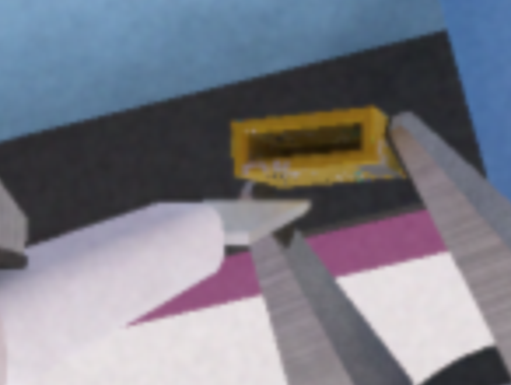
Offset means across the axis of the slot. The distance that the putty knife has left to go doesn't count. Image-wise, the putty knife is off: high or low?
Low

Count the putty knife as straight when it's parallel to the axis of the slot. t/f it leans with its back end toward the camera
true

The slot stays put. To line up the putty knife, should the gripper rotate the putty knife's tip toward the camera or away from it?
Rotate the tip 5° toward the camera.

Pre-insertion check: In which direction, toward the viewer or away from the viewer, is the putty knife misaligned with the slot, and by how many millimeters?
Away from the viewer, 3.1 mm

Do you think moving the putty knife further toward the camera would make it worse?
No

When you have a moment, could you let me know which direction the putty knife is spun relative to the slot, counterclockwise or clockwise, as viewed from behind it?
Clockwise

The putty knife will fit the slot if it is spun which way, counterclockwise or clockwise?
counterclockwise

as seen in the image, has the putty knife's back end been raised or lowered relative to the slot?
it's been lowered.

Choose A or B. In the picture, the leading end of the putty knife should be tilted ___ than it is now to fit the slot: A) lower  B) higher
A
